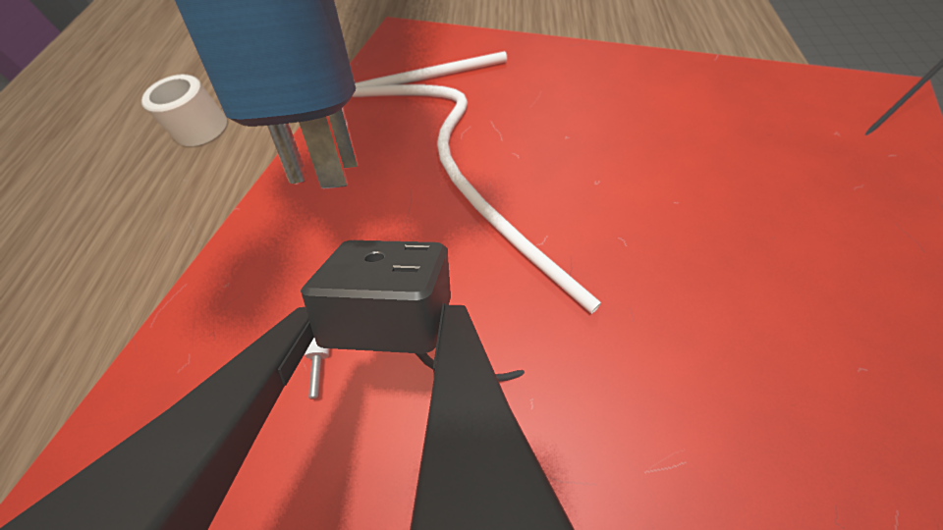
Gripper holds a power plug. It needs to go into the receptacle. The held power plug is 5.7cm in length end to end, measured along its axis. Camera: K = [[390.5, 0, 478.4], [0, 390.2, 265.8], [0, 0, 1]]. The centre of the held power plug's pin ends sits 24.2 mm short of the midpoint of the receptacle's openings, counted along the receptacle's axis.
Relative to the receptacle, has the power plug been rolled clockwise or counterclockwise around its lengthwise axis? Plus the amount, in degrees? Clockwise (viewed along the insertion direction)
counterclockwise, 8.5°

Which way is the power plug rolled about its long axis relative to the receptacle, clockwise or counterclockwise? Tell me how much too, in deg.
counterclockwise, 8.5°

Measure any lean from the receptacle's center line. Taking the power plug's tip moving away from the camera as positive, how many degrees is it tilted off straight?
3.5°

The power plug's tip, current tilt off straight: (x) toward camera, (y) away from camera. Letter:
y

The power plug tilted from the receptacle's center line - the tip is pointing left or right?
right

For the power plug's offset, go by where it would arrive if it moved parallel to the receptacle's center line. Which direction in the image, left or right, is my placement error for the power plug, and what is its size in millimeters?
Left, 14.9 mm

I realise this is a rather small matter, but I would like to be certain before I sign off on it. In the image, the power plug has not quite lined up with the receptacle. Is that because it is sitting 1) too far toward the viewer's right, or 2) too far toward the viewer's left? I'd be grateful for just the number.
2

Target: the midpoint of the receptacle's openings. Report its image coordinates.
(393, 257)

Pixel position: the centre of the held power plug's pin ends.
(321, 179)

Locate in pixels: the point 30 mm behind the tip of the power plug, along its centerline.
(277, 47)

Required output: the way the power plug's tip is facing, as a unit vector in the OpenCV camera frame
[0.09, 0.82, 0.57]

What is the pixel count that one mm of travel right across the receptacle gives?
3.5

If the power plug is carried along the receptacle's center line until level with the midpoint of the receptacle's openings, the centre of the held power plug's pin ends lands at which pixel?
(340, 260)

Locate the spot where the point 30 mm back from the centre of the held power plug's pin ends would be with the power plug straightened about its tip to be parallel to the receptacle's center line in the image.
(291, 46)
